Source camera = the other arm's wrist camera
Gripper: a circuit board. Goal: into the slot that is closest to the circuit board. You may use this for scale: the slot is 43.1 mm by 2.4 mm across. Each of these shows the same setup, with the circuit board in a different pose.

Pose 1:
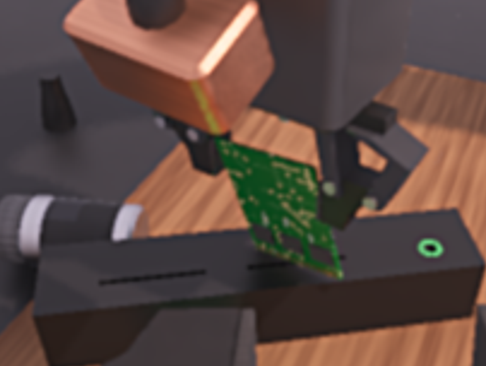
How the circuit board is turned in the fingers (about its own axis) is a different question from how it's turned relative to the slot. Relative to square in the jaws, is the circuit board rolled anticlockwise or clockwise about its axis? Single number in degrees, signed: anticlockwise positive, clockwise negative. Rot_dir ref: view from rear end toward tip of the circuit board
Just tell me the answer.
1

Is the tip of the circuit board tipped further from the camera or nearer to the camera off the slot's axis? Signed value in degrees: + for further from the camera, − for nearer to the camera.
9
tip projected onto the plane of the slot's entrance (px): [298, 267]
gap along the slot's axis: 2.8 mm

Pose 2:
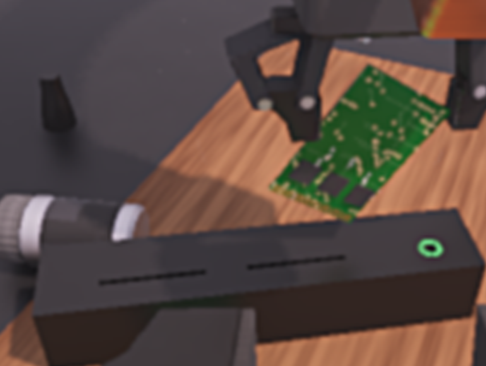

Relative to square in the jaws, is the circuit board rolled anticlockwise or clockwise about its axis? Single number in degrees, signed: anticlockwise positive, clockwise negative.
-1

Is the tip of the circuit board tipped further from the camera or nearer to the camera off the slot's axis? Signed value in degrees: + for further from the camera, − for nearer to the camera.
-5
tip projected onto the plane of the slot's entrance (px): [307, 247]
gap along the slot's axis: 23.7 mm

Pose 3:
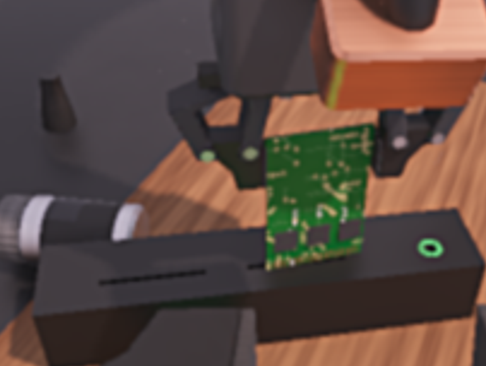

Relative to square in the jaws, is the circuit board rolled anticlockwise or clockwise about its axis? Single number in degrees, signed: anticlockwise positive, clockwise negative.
6

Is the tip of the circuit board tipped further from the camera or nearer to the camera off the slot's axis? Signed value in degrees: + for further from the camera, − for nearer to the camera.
0
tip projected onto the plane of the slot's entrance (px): [314, 259]
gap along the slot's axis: 0.3 mm
